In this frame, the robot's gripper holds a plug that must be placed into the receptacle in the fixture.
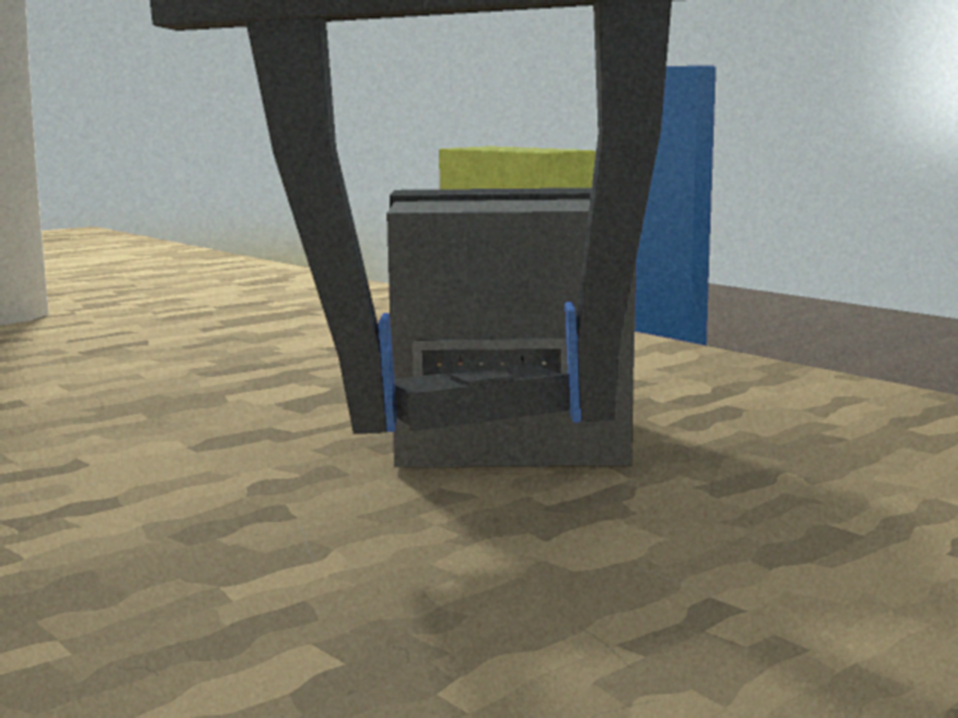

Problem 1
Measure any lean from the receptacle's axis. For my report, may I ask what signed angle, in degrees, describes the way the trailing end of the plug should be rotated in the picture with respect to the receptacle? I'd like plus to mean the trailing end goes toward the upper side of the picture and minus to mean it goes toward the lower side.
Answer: -6°
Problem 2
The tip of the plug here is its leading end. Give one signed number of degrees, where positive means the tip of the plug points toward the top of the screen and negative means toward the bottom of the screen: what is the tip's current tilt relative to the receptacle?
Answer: -6
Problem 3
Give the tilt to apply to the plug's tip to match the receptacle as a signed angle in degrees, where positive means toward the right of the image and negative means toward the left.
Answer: +18°
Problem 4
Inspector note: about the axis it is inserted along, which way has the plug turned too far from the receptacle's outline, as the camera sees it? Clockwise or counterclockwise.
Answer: counterclockwise
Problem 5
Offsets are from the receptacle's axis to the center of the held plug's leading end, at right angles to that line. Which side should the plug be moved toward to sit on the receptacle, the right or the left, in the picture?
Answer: right
